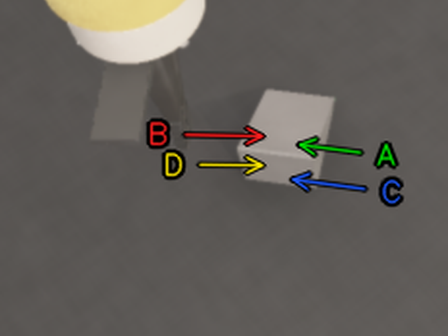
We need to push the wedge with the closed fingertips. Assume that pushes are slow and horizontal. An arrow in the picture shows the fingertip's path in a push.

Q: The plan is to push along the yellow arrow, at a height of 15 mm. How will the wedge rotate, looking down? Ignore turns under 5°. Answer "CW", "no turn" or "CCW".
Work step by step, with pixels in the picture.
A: The push goes from (199, 164) to (262, 165).
In the picture, it goes mostly right.
The center of mass is at (286, 140).
The push's line passes below the center of mass.
Pushing right, below the center of mass, turns it counterclockwise.
Answer: CCW
